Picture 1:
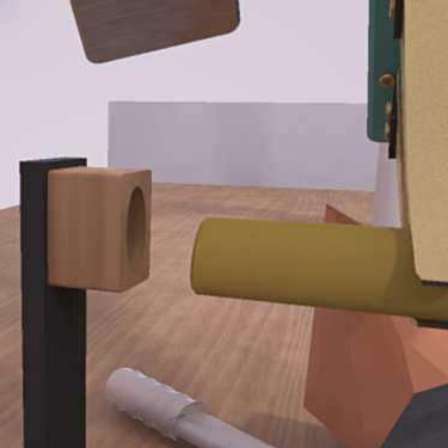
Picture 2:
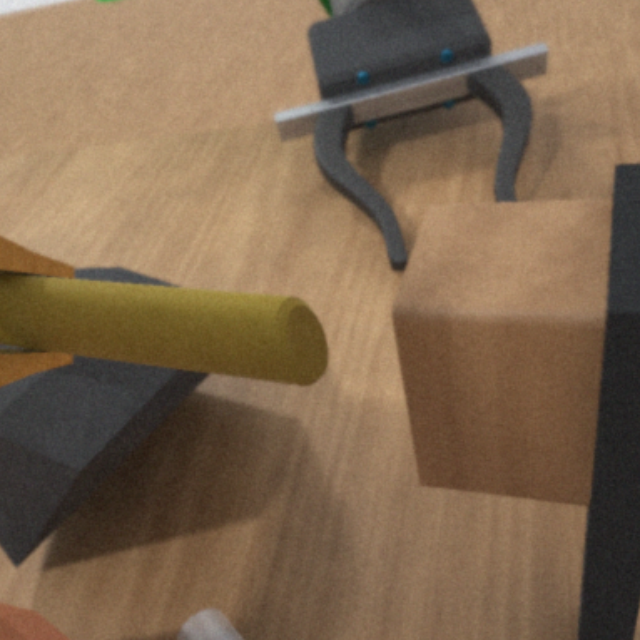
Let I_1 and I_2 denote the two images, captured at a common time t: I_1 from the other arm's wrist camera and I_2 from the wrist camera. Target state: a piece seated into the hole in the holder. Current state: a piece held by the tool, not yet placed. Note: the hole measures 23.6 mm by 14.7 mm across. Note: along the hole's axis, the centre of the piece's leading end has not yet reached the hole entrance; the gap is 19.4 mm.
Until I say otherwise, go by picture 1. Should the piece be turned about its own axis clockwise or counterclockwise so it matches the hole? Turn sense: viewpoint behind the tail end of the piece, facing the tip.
counterclockwise
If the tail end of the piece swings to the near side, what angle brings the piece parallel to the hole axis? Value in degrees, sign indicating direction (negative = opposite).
-4
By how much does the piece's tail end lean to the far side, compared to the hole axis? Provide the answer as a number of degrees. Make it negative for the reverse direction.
-4
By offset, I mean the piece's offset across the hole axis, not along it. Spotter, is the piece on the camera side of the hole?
Yes
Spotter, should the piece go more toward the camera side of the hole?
No
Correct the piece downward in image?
No
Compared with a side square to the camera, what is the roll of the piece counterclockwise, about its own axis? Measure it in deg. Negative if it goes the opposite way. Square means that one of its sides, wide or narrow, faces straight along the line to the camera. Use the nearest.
-14
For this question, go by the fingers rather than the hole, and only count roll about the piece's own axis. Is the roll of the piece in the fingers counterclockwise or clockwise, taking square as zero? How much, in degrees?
counterclockwise, 25°
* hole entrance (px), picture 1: x=136, y=229
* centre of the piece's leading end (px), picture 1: x=198, y=255
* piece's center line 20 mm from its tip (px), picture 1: x=274, y=261
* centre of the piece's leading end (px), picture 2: x=308, y=343
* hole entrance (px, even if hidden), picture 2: x=425, y=350
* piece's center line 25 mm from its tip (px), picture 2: x=171, y=329
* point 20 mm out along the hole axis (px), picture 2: x=287, y=343
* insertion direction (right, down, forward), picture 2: [0.92, 0.07, -0.39]
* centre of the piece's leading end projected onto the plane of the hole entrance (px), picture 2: x=436, y=349
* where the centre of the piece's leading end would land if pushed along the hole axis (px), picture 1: x=128, y=249
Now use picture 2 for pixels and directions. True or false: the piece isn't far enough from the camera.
False
